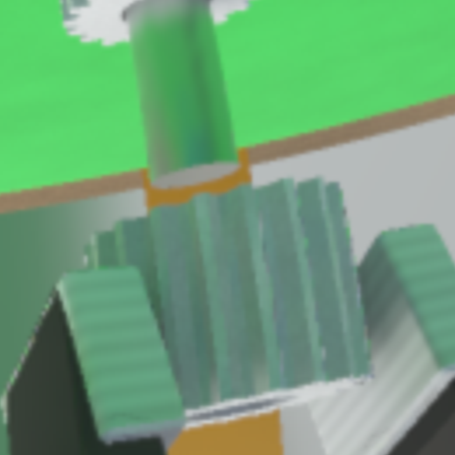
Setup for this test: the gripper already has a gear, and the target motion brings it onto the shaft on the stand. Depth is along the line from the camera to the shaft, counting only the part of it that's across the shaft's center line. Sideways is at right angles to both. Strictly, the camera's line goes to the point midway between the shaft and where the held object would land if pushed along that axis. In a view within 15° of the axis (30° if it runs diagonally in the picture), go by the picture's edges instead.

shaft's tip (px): [194, 175]
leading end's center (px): [213, 223]
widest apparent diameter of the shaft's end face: 90 px
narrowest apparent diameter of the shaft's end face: 17 px
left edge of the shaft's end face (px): [150, 185]
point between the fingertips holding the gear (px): [223, 318]
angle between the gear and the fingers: 23°
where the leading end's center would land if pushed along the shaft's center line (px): [200, 133]
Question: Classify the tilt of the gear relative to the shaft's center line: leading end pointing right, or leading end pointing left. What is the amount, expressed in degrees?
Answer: 1° left
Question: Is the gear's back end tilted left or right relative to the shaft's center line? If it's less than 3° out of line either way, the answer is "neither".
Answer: neither
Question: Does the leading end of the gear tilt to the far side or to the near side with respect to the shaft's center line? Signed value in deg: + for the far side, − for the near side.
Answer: +4
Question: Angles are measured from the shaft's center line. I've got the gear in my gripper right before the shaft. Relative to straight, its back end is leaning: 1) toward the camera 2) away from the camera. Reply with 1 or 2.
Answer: 1
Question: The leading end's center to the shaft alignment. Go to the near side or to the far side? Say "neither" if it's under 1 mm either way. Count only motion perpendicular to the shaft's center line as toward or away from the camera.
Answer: far side
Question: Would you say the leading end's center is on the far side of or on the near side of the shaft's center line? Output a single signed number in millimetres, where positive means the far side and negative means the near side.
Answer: -21.9
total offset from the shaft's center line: 21.9 mm
